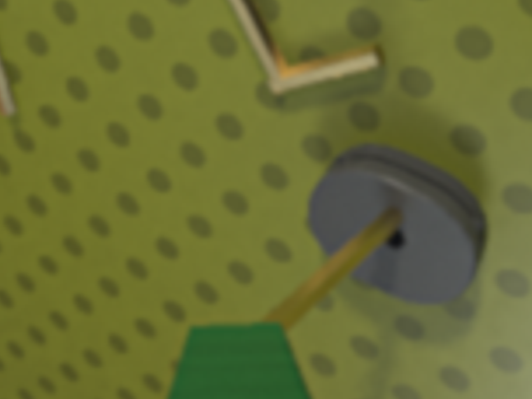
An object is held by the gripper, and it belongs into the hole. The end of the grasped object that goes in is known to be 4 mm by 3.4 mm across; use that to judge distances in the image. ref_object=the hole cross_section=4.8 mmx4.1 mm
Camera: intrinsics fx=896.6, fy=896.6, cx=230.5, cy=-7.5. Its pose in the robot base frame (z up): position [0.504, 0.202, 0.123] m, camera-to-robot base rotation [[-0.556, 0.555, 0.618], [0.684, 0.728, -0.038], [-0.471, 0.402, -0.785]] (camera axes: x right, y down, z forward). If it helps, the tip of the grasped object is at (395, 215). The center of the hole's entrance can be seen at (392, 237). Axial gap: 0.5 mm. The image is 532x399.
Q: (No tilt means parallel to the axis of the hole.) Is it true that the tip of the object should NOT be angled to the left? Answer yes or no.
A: no
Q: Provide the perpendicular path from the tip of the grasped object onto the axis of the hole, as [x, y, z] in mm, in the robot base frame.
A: [4.3, 3.2, 0.0]
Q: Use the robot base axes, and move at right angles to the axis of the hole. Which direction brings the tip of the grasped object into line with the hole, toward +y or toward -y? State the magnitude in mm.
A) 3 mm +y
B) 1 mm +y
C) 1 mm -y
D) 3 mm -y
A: A
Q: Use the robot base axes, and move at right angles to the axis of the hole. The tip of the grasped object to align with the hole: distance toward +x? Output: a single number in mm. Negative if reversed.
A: 4
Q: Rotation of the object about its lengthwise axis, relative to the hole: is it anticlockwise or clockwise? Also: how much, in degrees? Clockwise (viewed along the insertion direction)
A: Unclear from this view: somewhere between 24° clockwise and 23° anticlockwise. A closer look or another angle would help.
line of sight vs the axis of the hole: 44°
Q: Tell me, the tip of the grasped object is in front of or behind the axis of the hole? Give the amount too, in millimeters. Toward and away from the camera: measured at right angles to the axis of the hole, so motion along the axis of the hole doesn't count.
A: in front, 5 mm
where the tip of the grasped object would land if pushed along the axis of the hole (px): (396, 213)
